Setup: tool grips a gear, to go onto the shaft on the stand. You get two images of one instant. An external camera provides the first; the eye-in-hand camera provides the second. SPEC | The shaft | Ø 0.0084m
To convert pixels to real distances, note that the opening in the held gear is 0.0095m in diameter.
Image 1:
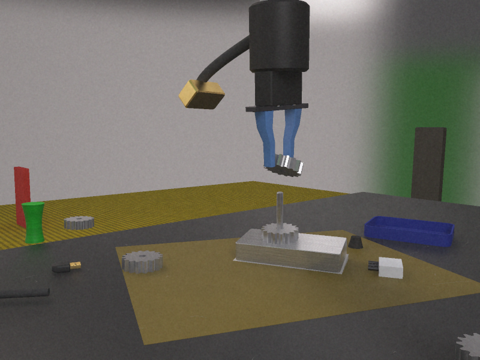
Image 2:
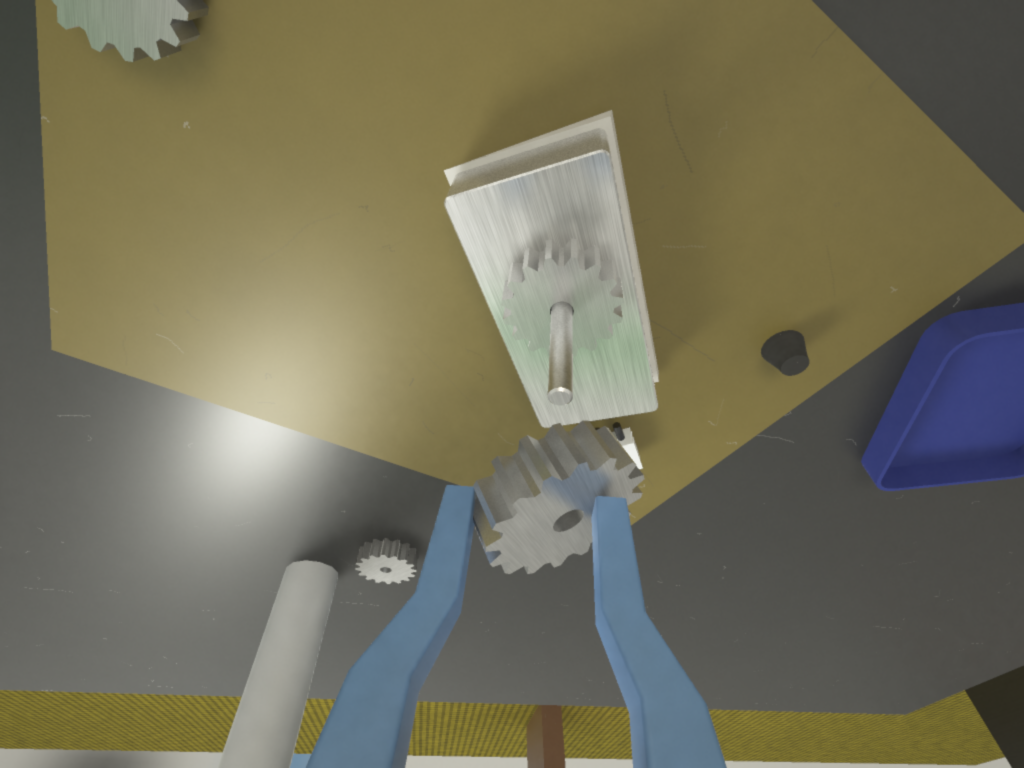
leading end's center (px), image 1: (282, 170)
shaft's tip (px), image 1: (279, 192)
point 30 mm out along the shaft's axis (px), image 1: (279, 169)
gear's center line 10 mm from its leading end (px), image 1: (283, 163)
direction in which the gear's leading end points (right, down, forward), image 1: [-0.25, 0.95, -0.19]
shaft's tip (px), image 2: (560, 398)
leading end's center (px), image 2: (545, 481)
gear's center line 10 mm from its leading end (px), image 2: (561, 508)
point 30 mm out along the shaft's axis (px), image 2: (558, 474)
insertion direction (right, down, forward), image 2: [0.08, -0.70, 0.71]
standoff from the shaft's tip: 29.0 mm
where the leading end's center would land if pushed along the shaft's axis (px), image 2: (548, 409)
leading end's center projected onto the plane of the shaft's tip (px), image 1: (282, 193)
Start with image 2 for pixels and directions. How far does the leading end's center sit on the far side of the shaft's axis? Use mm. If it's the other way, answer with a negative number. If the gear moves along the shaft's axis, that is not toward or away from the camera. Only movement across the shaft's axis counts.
5.5
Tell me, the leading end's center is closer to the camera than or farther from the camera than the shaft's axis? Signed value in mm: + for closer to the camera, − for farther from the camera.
-5.5
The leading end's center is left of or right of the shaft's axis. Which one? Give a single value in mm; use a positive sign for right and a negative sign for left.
-3.7
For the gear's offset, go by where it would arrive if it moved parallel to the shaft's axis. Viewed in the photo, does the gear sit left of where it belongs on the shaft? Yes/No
Yes
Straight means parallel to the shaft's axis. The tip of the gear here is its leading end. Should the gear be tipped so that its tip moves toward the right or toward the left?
Its tip should move toward the right.
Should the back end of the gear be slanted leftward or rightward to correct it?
It should be slanted leftward.
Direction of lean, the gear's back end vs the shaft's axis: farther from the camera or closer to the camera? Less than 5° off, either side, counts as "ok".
ok
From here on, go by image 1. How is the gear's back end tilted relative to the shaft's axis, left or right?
right
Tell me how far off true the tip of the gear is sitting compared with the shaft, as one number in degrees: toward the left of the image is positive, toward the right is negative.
13°
